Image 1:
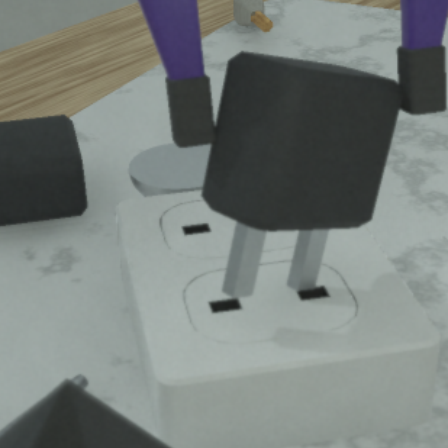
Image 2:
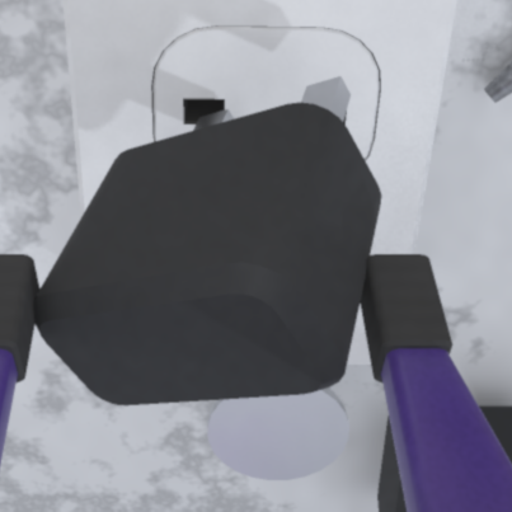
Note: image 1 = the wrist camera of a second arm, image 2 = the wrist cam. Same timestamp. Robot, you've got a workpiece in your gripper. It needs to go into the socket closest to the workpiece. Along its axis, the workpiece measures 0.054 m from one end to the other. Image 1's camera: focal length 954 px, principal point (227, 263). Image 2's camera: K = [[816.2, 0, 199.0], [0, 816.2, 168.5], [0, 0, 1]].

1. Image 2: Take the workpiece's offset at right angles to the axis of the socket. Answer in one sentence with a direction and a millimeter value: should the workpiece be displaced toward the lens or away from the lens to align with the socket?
It should be displaced 3.7 mm away from the lens.
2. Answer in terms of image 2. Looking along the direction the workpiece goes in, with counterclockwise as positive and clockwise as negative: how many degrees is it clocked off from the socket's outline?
29.3°
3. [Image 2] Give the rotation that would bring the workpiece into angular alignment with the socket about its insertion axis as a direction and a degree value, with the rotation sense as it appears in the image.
clockwise 29.3 deg
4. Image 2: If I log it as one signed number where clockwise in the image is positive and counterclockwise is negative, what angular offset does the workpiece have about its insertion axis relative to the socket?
-29.3°
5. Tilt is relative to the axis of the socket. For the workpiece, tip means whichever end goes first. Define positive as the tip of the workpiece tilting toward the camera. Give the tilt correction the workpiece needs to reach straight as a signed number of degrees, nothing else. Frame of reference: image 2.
-10.5
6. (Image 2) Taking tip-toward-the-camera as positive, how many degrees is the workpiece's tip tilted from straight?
10.5 degrees
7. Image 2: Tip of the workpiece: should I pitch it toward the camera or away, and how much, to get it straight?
Away, 10.5°
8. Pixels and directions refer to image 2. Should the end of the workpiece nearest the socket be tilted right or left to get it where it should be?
left
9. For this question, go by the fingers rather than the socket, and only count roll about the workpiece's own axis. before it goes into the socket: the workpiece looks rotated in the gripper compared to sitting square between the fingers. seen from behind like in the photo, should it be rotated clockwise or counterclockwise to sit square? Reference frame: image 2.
clockwise
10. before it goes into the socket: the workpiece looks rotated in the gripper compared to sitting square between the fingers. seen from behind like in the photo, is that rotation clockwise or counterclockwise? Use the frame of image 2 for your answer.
counterclockwise
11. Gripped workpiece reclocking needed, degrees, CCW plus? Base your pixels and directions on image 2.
-31.3°
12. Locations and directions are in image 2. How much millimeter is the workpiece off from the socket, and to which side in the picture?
1.5 mm to the right
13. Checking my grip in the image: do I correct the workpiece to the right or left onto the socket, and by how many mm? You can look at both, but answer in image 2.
Left, 1.5 mm
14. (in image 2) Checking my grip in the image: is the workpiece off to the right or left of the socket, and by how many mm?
Right, 1.5 mm
